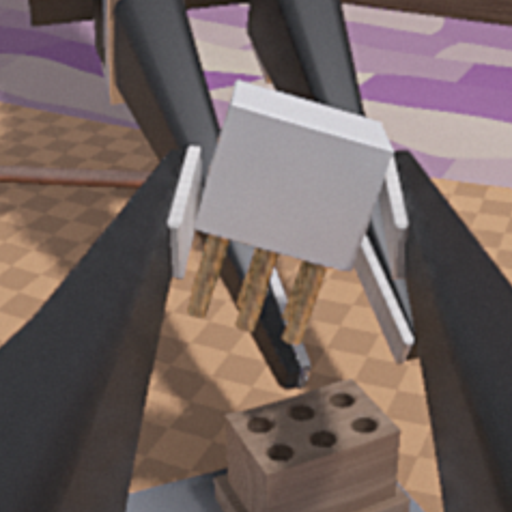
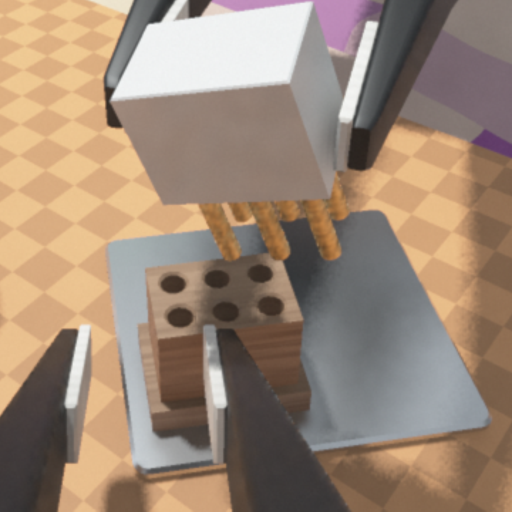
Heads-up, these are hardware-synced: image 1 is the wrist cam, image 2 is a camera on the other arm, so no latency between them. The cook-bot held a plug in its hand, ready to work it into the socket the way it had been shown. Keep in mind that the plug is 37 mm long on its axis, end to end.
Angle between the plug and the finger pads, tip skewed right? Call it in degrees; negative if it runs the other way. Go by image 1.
-17
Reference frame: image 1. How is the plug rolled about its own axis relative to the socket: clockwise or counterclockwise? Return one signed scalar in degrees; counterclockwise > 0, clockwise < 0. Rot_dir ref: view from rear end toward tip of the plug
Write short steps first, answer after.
Across its tip, its midline runs from (191, 301) to (297, 330)
Matched to the socket, that would run from (195, 313) to (292, 318)
So it's rolled about 26° clockwise
Answer: -26
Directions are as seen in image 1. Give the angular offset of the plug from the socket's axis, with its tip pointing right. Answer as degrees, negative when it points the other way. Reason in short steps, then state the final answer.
Tip at (245, 316)
30 mm back along its center line: (299, 152)
If it were straight, that would be at (241, 153)
The difference has a component of 57.3 px right
At about 6.49 px/mm, that's 57.3 / 6.49 = 8.8 mm
Its rear end leans asin(8.8 / 30) = 17° that way, so its tip points left
Answer: -17
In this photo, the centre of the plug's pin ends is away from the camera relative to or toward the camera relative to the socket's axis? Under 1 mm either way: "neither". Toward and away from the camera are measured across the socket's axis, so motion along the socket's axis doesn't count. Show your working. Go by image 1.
Image 1: tip at (245, 316), socket at (312, 423)
Image 2: tip at (285, 233), socket at (221, 293)
Let g be the gap along the axis, d the offset away from image 1's camera, and s the offset to the right in image 1
s ≈ -11.2 mm
In image 1 it looks 17.8 mm out along the axis: 0.76 g + 0.65 d + 0.03 s = 17.8
In image 2 it looks 9.5 mm out along the axis: 0.69 g - 0.7 d + 0.17 s = 9.5
Solving: g = 20.5 mm, d = 3.9 mm
Answer: Away
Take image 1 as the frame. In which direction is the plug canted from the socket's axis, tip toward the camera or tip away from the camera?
Toward
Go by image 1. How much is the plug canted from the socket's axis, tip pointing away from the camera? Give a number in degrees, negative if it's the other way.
-8
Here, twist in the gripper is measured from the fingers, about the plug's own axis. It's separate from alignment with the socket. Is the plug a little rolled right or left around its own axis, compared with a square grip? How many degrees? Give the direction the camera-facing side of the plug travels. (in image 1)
Right, 1 degree
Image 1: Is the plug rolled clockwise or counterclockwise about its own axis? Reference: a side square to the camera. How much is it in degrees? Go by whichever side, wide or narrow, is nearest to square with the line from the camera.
Counterclockwise, 6 degrees
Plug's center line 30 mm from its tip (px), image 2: (226, 87)
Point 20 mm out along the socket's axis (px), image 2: (222, 206)
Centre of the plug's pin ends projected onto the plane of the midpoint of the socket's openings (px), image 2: (279, 322)
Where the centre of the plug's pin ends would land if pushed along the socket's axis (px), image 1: (247, 409)
